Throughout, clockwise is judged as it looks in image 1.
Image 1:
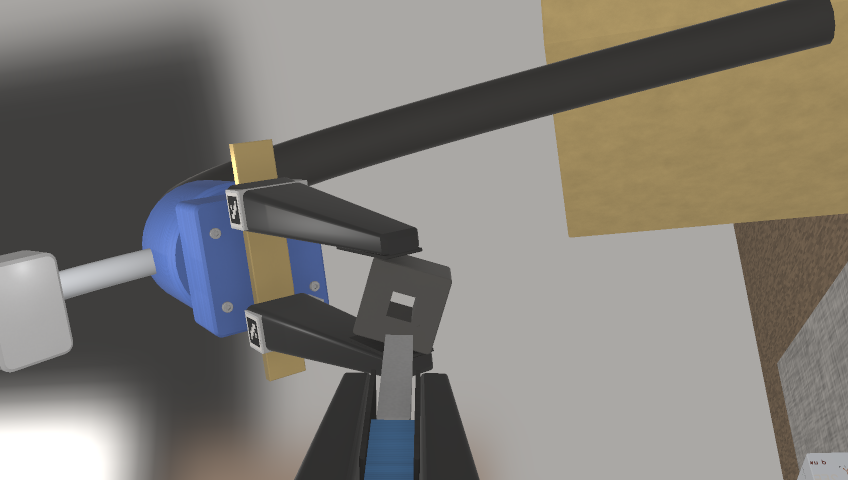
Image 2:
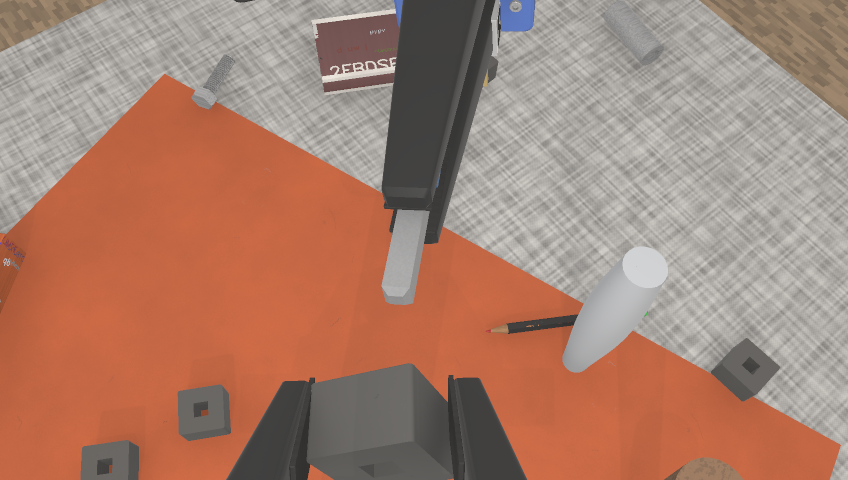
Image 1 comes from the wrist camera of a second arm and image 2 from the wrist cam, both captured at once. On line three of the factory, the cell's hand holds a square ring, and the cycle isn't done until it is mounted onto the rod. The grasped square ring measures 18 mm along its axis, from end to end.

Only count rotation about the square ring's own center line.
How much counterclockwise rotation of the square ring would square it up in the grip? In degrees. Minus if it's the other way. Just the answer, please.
22.5

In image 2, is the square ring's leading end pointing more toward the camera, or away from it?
away
